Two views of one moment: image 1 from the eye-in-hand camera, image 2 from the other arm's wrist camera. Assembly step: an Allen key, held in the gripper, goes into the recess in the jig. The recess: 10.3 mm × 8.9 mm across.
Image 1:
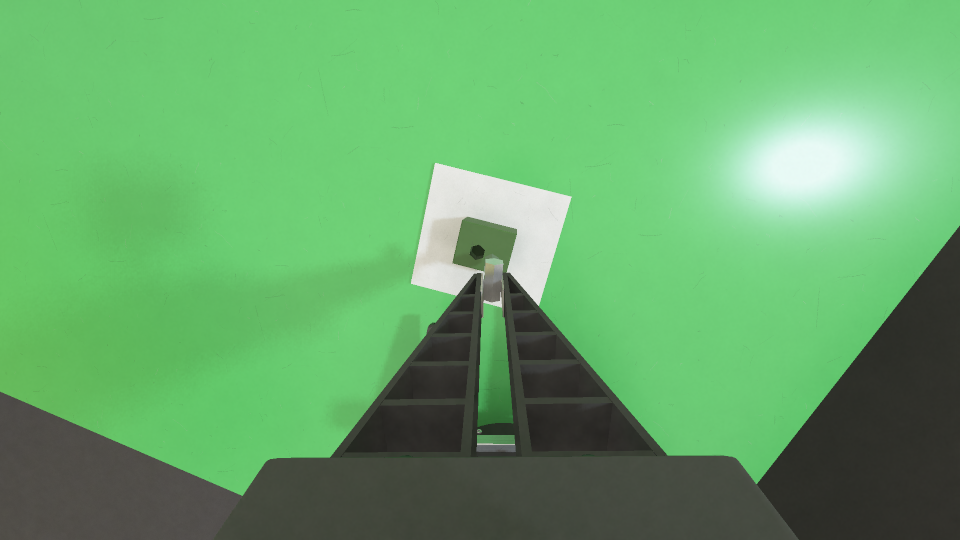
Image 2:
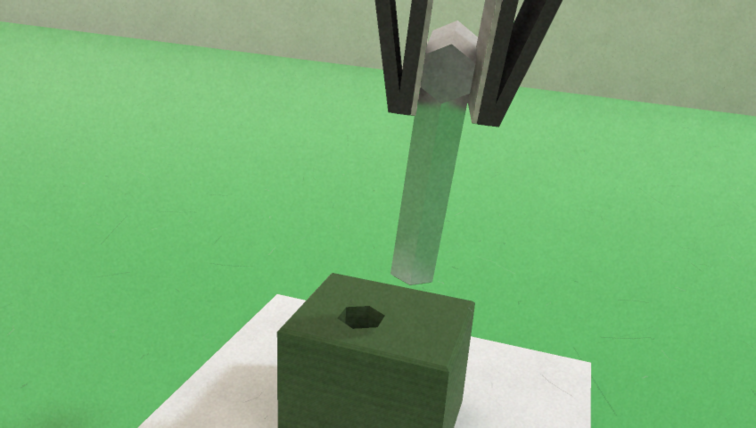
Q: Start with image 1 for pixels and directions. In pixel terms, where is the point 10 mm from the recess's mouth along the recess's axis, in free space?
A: (475, 255)
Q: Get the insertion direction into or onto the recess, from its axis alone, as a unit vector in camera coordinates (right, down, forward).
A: [0.09, -0.23, 0.97]
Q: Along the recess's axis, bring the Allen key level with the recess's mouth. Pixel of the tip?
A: (492, 256)
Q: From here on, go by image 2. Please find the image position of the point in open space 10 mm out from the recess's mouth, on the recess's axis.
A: (363, 274)
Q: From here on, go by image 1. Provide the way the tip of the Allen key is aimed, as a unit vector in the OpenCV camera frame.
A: [0.02, -0.36, 0.93]
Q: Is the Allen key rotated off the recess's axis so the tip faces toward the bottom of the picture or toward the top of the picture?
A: Up
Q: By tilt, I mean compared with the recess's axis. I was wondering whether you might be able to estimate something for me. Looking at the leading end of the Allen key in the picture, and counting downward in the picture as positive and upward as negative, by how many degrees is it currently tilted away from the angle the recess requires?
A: -8°
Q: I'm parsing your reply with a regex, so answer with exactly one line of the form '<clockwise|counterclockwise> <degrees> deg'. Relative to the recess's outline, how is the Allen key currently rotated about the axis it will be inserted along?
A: counterclockwise 10 deg
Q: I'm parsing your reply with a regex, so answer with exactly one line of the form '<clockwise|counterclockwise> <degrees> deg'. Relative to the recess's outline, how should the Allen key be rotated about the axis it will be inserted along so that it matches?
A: clockwise 10 deg
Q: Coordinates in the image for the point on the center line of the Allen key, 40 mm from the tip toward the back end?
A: (492, 288)
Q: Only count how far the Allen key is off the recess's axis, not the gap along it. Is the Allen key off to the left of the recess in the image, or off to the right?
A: It's off to the right.
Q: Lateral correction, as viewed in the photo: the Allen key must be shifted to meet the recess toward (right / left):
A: Left
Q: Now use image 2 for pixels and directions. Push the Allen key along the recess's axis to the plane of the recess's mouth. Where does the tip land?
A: (407, 327)
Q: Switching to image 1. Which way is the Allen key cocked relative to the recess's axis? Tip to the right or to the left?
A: Left
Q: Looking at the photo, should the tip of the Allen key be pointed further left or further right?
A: It should be pointed further right.
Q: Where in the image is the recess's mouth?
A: (477, 252)
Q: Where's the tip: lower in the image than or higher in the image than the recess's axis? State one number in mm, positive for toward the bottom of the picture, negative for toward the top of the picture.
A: +2.7
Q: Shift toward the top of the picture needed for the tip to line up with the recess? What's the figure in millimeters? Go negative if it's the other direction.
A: +2.7
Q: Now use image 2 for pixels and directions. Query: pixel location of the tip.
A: (412, 273)
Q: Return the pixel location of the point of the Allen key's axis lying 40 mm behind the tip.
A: (446, 75)
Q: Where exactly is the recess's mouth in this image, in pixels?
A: (361, 316)
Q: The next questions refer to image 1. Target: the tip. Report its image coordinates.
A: (491, 260)
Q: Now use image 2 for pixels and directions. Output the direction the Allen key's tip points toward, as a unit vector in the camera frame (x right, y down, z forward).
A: [-0.11, 0.86, 0.50]
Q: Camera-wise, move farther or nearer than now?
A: Farther
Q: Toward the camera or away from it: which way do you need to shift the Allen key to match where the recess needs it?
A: Away
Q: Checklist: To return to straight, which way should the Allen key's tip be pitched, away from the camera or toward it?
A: The tip should be pitched 8° toward the camera.
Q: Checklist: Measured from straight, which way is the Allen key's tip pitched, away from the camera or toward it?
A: The tip is pitched 8° away from the camera.
